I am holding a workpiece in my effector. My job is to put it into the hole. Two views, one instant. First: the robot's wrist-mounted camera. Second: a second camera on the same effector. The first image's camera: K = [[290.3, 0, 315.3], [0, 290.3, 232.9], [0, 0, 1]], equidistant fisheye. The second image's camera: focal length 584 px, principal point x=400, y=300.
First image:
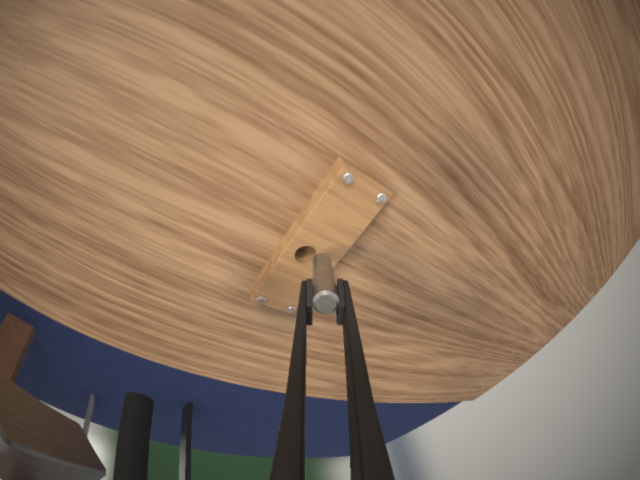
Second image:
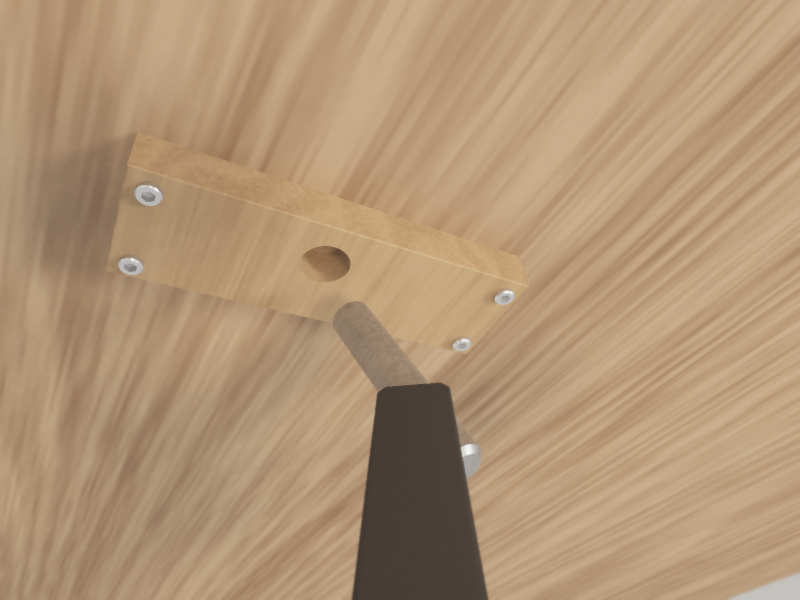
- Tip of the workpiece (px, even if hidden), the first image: x=321, y=260
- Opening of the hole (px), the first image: x=305, y=254
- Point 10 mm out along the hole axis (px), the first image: x=308, y=265
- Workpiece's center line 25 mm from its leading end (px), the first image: x=323, y=277
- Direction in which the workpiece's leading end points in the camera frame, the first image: [-0.01, -0.21, 0.98]
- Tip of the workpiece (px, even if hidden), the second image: x=349, y=315
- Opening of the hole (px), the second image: x=325, y=264
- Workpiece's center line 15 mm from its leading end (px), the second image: x=374, y=349
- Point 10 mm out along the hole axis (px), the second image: x=326, y=292
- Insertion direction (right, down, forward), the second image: [-0.11, -0.74, 0.66]
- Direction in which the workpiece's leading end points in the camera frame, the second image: [-0.47, -0.53, 0.71]
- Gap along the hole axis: 12.2 mm
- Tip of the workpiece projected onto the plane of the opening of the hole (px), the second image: x=346, y=281
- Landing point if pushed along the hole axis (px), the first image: x=318, y=247
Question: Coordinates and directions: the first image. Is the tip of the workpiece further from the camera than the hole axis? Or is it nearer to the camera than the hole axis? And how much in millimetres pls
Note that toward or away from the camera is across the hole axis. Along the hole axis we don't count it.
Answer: Nearer, 3.0 mm
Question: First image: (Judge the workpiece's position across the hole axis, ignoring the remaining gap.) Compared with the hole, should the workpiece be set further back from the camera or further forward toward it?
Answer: Further back
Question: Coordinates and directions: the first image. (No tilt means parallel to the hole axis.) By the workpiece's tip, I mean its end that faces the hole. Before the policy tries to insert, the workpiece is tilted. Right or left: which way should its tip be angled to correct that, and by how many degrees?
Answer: Left, 4 degrees
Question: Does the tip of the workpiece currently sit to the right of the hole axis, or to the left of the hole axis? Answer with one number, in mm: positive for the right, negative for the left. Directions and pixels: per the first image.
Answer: 8.1
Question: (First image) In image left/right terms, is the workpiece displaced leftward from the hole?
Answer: No
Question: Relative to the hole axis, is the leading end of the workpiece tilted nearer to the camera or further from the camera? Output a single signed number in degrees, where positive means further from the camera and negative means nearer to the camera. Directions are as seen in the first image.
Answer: 24
